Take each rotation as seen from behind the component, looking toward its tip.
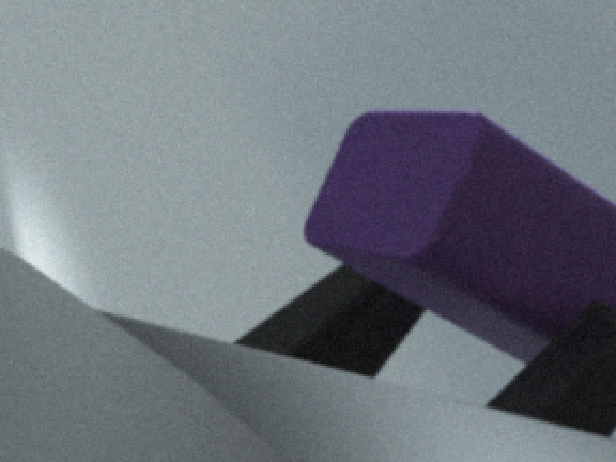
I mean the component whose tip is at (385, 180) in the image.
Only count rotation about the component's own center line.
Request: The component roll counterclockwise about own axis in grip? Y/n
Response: No
